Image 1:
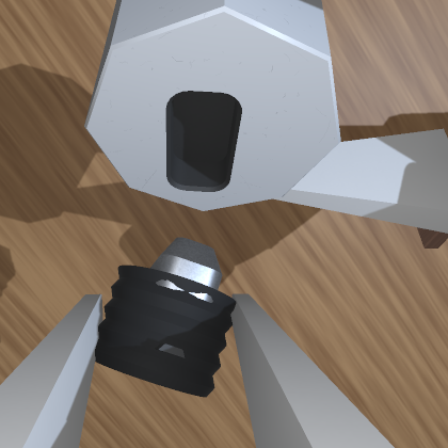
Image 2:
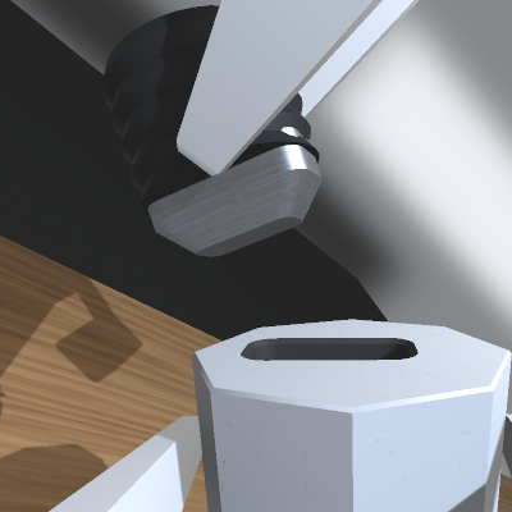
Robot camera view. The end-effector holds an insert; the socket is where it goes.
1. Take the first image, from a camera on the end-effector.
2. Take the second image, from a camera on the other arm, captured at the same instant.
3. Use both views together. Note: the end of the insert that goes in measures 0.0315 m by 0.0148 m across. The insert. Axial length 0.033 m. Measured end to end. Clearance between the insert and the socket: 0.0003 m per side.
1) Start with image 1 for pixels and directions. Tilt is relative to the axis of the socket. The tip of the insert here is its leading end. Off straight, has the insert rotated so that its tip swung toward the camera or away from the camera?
Toward the camera
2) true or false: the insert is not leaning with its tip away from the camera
true
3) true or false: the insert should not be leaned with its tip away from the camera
false
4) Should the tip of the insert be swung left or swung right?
It should be swung left.
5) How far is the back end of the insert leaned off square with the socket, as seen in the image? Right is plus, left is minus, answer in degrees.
-13°
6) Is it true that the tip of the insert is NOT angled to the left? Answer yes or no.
yes
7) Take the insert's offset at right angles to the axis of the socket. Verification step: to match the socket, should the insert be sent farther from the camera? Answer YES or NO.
NO
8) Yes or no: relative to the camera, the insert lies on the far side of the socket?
Yes
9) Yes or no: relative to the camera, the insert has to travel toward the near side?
Yes
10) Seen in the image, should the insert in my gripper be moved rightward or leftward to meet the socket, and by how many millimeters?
Rightward, 1 mm
